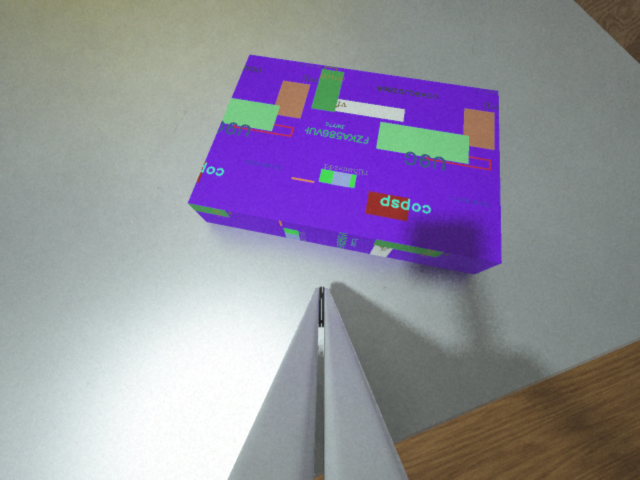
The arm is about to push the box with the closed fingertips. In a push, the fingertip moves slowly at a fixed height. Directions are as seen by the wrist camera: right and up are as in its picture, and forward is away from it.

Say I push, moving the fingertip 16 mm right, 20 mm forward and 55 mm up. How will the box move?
It slides along with almost no turn.

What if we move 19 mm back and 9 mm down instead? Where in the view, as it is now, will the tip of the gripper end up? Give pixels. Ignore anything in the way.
(322, 323)

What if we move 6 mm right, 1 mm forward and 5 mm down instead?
(333, 303)

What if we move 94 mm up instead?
(322, 113)
